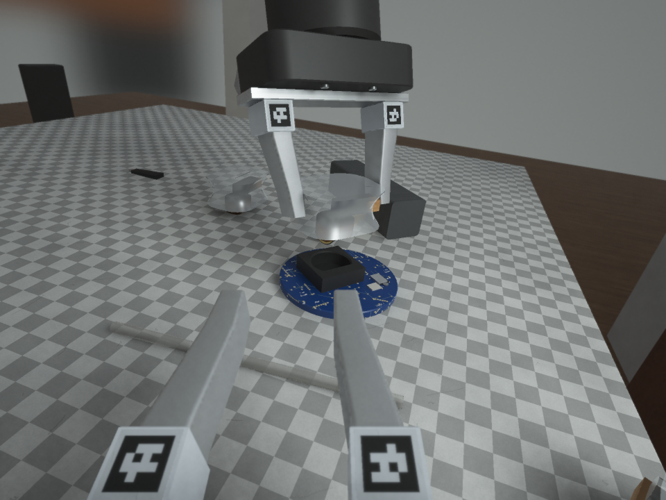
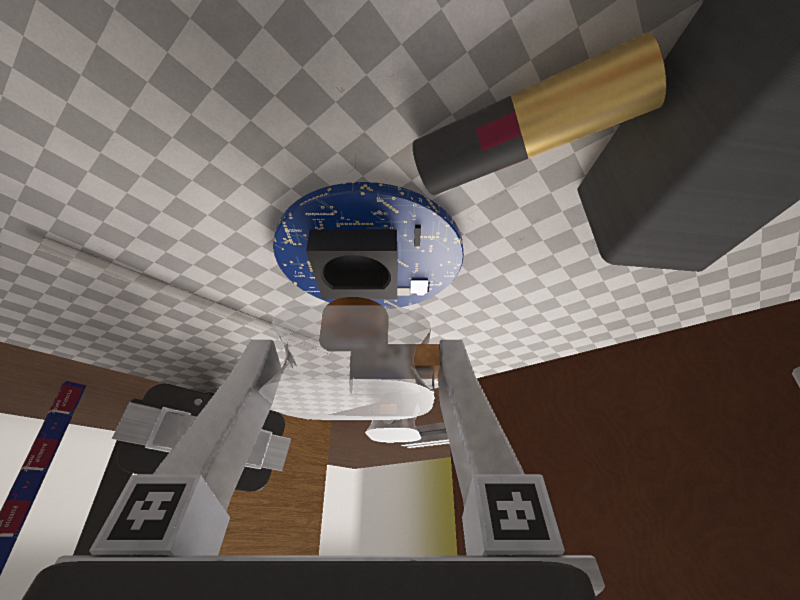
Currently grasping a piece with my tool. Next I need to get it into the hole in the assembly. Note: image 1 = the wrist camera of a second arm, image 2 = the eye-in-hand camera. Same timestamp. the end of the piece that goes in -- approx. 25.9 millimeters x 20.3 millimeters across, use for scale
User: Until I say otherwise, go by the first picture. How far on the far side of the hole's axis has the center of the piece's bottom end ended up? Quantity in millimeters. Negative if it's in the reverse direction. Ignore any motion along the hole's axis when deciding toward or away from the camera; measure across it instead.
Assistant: 3
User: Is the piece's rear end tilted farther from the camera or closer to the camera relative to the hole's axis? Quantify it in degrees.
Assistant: 0 deg
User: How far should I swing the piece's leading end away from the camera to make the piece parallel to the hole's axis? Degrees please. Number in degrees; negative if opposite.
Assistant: 0
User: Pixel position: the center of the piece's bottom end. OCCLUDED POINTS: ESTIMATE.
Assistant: [333, 235]
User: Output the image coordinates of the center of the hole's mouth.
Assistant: [330, 260]
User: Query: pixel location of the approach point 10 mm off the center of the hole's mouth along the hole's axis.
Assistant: [332, 248]
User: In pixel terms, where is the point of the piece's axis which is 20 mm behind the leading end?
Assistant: [336, 208]
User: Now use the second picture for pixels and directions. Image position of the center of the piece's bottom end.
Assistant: [355, 313]
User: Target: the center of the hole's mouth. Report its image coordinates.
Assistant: [356, 277]
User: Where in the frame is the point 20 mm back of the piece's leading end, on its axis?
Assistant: [352, 360]
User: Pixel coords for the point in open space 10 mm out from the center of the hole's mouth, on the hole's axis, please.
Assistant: [354, 296]
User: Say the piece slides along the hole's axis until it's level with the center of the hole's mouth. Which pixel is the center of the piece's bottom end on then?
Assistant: [358, 274]
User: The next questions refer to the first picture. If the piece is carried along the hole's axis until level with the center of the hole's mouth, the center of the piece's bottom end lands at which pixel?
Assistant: [330, 259]
